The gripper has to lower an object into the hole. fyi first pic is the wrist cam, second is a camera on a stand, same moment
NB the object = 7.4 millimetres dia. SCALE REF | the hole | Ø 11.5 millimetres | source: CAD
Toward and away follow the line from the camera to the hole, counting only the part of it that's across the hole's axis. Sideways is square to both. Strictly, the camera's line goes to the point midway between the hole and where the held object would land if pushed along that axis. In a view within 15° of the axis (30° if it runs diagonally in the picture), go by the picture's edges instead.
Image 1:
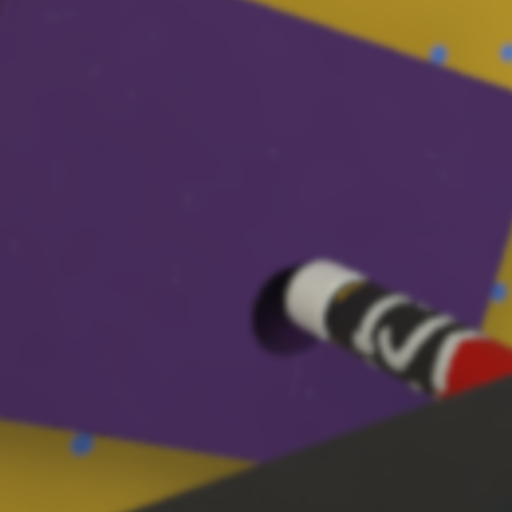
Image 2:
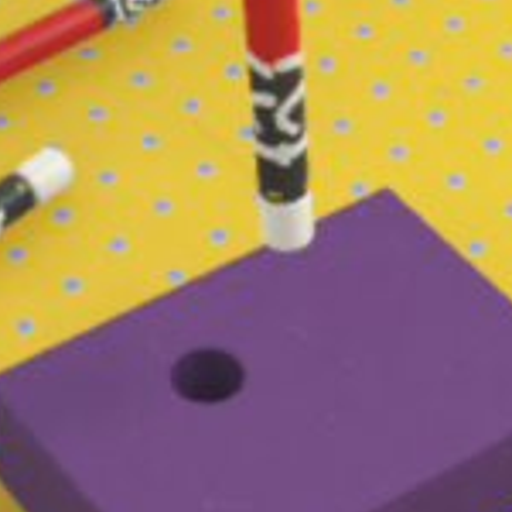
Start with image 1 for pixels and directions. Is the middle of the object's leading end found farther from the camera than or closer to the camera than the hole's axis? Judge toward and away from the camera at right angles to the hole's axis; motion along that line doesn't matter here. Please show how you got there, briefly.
Image 1: leading end at (314, 292), hole at (295, 311)
Image 2: leading end at (287, 237), hole at (206, 373)
Let g be the gap along the axis, d the offset away from image 1's camera, and s the offset downward in image 1
s ≈ -2.8 mm
In image 1 it looks 0.8 mm out along the axis: 0.44 g + 0.9 d + 0.01 s = 0.8
In image 2 it looks 19.7 mm out along the axis: 0.69 g - 0.3 d + 0.66 s = 19.7
Solving: g = 26.1 mm, d = -11.8 mm
Final answer: Closer
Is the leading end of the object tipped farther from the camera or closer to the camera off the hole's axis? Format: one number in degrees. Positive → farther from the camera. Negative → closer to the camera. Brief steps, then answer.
If it were straight, the object would be seen about 26° from end-on
It's seen about 30° from end-on
Its rear end leans 30 - 26 = 4° farther from the camera, so its leading end points closer to the camera
Final answer: -4
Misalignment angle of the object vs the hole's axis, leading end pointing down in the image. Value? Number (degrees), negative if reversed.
-1
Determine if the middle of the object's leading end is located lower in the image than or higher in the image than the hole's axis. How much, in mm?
2.8 mm higher
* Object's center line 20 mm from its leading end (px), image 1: (399, 335)
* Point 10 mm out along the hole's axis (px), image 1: (327, 326)
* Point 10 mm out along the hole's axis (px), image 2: (206, 327)
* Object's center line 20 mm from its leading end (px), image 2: (279, 132)
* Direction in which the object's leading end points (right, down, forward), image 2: [0.04, 0.66, 0.75]
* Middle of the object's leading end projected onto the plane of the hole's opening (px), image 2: (283, 362)
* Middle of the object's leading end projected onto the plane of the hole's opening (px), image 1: (231, 256)
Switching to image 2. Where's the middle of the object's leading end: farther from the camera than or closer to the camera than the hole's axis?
Farther
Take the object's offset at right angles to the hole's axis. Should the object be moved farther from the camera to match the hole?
No
